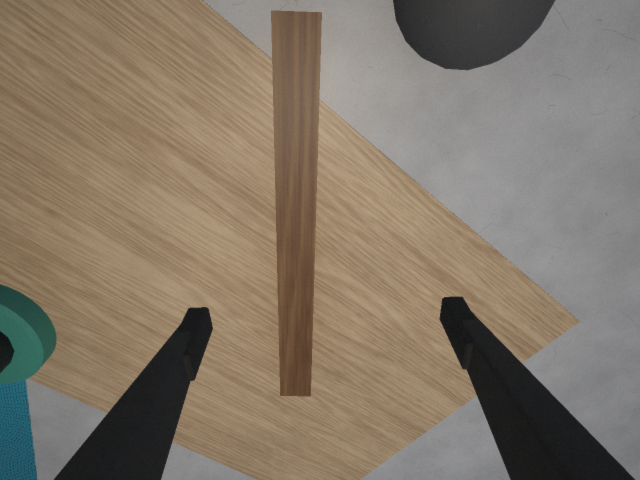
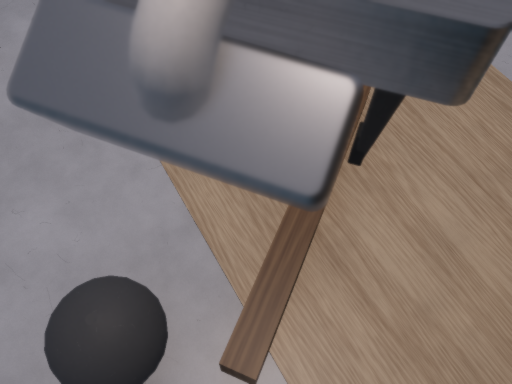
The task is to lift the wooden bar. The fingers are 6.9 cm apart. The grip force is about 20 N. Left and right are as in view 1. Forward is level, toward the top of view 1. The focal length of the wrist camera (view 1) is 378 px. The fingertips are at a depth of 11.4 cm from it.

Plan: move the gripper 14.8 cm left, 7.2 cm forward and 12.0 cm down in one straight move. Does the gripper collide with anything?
No

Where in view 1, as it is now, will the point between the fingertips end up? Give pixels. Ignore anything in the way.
(18, 44)

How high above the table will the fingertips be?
3.2 cm

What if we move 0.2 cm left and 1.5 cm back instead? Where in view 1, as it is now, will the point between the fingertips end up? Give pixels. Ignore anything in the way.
(319, 352)

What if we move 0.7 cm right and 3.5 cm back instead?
(346, 393)
